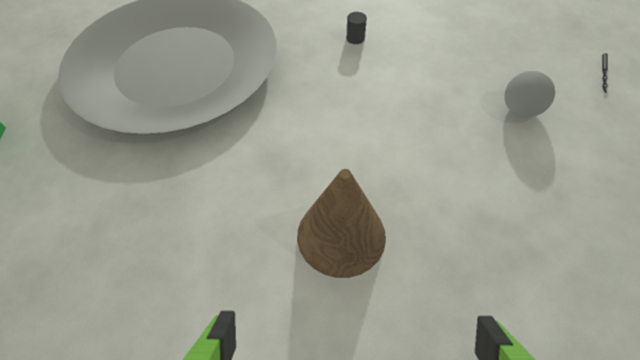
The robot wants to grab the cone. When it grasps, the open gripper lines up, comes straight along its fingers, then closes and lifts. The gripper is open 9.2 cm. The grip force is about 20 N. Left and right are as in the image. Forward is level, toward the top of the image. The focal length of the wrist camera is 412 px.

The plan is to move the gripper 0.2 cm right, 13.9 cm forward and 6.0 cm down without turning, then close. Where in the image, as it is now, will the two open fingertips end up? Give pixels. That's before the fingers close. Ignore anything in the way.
(277, 146) and (409, 147)

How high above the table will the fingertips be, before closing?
7.1 cm

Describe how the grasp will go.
The fingers miss it, and close on air.
